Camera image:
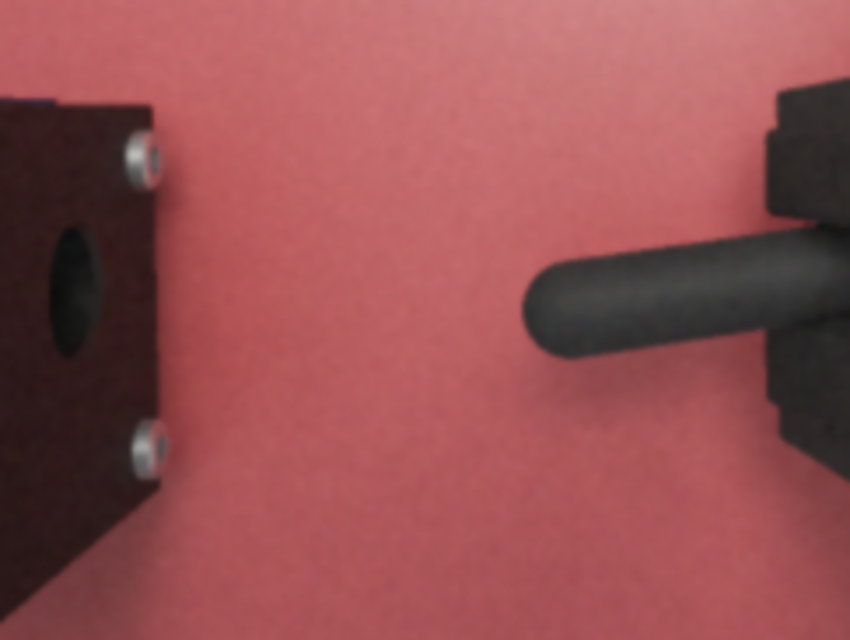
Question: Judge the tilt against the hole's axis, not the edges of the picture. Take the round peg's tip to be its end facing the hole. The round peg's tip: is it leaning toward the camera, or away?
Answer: toward
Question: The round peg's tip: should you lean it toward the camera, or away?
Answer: away
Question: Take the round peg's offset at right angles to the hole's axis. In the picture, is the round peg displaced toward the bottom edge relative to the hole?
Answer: Yes
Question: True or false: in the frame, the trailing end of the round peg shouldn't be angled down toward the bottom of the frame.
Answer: False
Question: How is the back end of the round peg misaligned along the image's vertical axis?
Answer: Tilted up
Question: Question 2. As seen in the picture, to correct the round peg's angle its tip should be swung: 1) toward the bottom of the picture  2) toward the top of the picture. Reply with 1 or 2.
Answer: 2
